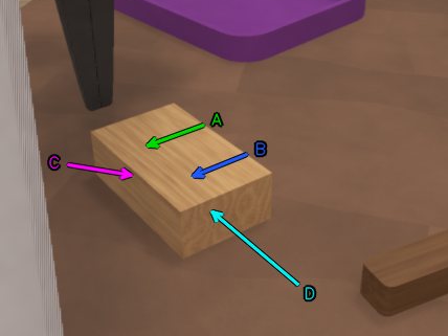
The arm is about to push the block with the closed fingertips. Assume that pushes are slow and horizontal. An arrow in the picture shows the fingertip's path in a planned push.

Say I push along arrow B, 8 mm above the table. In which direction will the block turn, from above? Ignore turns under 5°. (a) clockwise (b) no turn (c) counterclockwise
b

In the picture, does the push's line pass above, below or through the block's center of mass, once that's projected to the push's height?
Through it

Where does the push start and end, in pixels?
From (246, 154) to (194, 175)
